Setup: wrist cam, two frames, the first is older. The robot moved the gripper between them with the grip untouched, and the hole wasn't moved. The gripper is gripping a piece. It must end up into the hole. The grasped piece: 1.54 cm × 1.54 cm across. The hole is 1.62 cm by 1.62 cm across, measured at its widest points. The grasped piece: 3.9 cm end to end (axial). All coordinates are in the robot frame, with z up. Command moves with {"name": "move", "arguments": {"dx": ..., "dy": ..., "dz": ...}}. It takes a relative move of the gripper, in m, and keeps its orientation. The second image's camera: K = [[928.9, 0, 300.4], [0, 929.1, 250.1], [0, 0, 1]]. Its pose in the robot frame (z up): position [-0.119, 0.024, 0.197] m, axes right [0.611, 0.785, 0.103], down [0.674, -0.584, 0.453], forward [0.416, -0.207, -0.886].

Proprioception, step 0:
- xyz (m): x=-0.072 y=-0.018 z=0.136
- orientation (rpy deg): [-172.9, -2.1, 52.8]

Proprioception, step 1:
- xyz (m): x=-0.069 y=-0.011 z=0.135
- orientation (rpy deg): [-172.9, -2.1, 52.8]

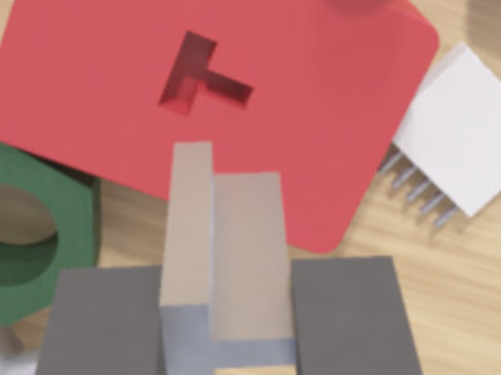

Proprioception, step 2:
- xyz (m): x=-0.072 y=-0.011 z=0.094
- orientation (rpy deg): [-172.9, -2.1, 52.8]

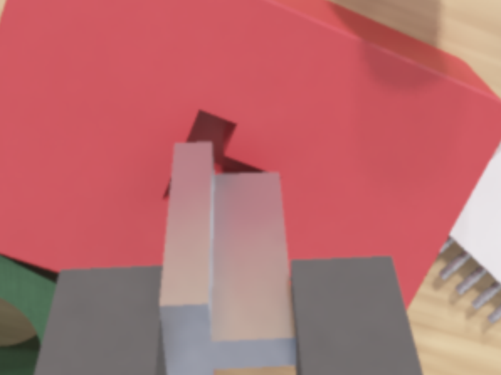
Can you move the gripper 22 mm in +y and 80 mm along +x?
{"name": "move", "arguments": {"dx": 0.080, "dy": 0.022, "dz": 0.000}}
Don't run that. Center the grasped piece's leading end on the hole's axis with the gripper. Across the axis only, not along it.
{"name": "move", "arguments": {"dx": 0.000, "dy": 0.000, "dz": 0.000}}
